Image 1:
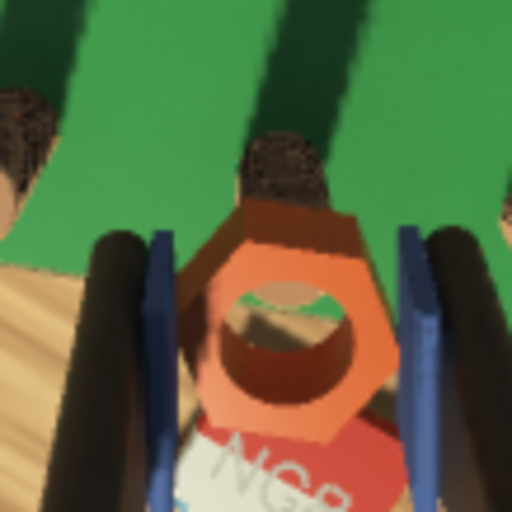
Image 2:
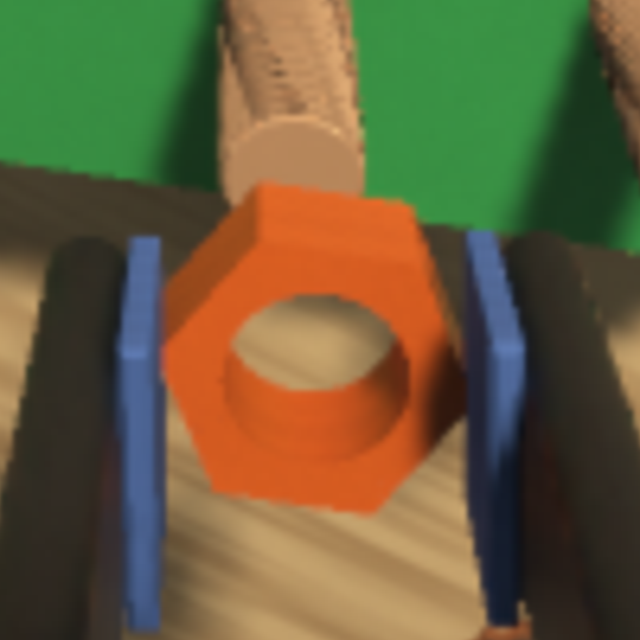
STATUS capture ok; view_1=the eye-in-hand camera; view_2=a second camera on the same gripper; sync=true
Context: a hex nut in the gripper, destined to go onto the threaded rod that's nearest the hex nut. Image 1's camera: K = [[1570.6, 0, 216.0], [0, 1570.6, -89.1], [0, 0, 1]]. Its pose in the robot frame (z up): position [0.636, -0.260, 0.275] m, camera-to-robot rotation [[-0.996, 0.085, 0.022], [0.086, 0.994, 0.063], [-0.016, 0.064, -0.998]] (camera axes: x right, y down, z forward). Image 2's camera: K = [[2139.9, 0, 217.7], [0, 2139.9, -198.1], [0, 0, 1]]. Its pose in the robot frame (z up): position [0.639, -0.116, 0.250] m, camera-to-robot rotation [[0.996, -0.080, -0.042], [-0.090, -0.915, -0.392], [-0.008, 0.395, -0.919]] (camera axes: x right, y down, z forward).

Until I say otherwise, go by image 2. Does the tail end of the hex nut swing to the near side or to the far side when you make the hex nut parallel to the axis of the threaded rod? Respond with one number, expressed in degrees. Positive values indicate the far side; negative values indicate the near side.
+10
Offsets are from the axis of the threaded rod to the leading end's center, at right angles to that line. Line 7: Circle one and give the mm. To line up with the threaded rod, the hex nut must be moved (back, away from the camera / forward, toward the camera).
Forward, toward the camera, 1.0 mm
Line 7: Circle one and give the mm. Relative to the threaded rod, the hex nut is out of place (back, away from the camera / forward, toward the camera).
Back, away from the camera, 1.0 mm
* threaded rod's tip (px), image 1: [288, 257]
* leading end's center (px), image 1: [283, 293]
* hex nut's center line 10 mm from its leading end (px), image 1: [286, 343]
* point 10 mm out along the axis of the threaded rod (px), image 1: [291, 284]
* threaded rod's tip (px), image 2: [293, 179]
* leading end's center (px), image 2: [311, 311]
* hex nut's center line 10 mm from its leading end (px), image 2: [316, 378]
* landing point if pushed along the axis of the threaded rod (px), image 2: [305, 189]
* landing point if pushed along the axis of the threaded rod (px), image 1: [279, 248]
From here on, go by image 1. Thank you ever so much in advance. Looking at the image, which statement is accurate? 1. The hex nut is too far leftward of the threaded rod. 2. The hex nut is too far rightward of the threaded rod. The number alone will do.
1
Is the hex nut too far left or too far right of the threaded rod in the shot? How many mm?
Left, 0.9 mm
